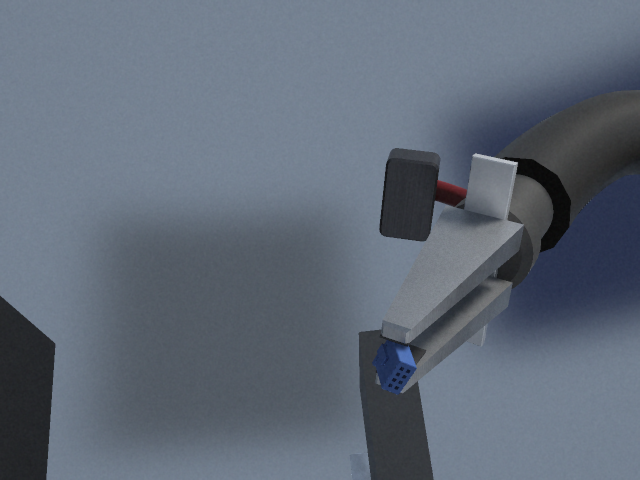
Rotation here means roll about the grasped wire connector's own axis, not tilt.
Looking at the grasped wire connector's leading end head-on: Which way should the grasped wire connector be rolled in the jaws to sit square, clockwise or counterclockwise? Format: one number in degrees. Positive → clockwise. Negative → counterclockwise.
-25
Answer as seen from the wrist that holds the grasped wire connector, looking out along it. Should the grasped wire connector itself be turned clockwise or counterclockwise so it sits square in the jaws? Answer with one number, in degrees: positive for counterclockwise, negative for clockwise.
-25
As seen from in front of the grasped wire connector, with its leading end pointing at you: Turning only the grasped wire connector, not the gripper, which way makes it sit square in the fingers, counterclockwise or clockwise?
Counterclockwise
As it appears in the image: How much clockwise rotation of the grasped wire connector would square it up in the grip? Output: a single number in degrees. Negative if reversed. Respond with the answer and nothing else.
-25
